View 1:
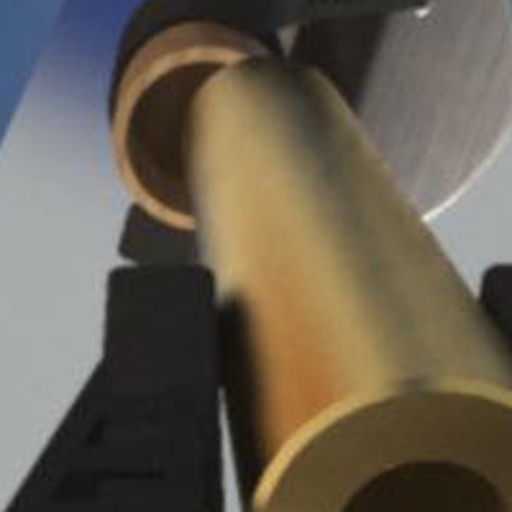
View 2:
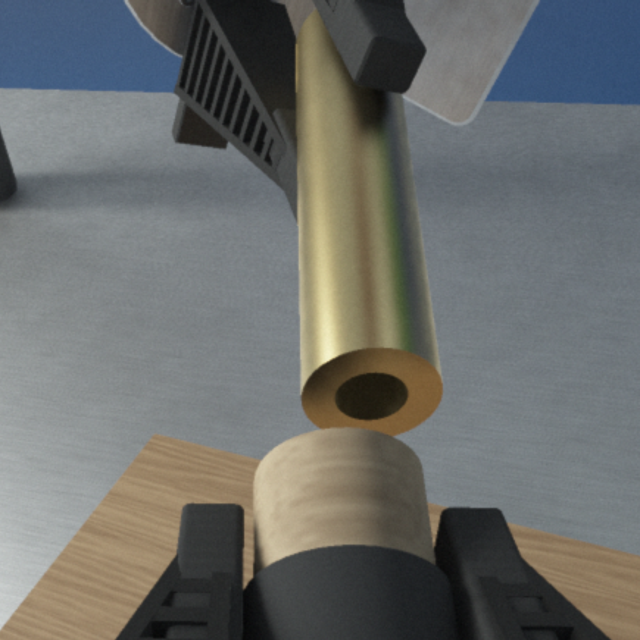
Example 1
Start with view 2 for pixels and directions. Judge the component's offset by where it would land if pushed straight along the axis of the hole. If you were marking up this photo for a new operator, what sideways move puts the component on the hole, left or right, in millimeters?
Left, 5.9 mm
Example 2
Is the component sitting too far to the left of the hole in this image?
No
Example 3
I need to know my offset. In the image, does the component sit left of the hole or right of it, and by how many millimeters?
Right of it, 5.9 mm
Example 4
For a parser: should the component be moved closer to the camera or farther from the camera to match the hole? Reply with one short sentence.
It should be moved farther from the camera.
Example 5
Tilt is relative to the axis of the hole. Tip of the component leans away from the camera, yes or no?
Yes
